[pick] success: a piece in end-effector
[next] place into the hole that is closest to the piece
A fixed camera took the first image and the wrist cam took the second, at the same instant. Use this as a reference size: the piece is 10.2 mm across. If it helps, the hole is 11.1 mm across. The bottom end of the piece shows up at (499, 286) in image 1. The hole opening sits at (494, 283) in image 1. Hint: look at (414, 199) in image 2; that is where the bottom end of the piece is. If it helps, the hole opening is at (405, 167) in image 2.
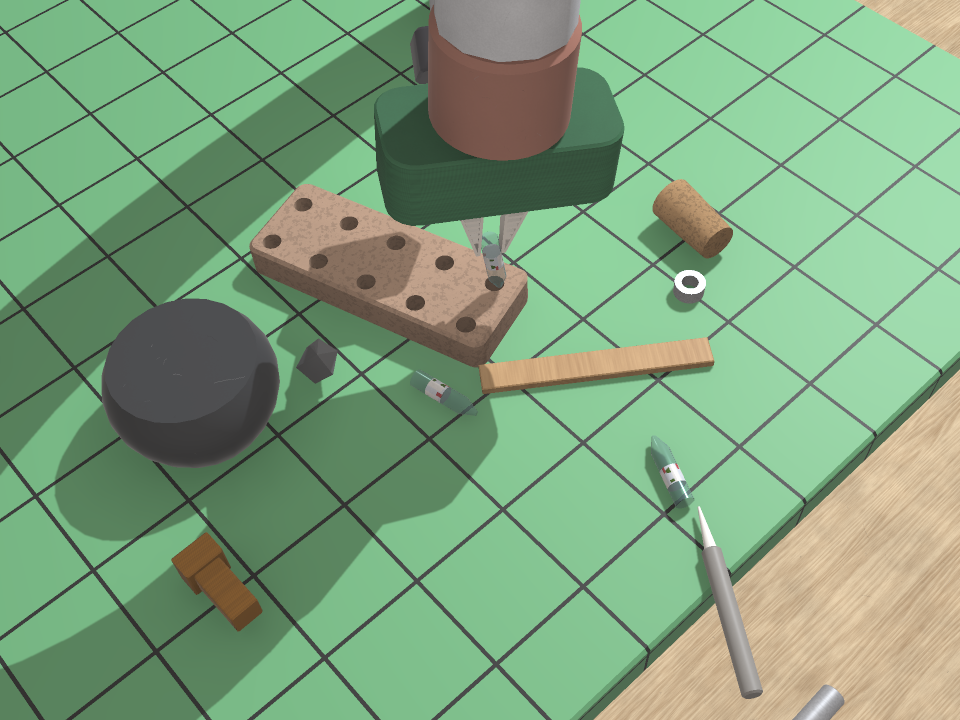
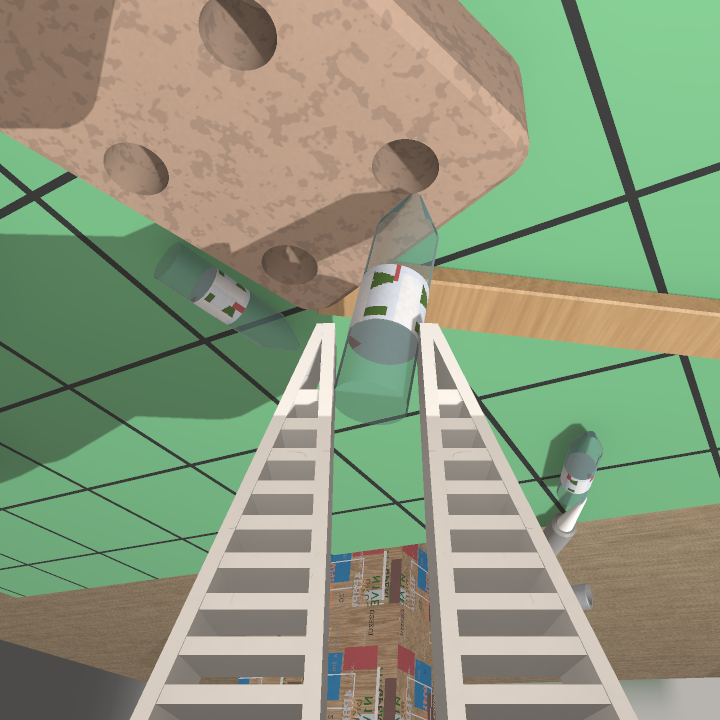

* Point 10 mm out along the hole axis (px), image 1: (494, 272)
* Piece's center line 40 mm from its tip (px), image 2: (371, 393)
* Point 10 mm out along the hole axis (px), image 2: (402, 208)
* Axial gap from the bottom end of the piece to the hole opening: 2.3 mm
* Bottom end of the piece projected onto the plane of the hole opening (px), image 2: (415, 190)
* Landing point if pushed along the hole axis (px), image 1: (499, 288)
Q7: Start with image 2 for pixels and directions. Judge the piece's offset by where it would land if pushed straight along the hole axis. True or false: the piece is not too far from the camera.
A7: False
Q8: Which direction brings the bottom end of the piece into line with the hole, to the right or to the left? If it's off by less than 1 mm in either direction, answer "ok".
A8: Left
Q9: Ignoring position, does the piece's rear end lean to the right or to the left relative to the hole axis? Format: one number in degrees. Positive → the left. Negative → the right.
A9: +7
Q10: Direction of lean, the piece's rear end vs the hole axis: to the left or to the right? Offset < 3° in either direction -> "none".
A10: Left
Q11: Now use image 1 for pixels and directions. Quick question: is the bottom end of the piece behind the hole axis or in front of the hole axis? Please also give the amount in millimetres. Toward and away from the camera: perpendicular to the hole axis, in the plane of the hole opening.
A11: In front, 4.1 mm
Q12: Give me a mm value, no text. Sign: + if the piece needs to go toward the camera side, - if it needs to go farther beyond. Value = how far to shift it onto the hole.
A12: -4.1
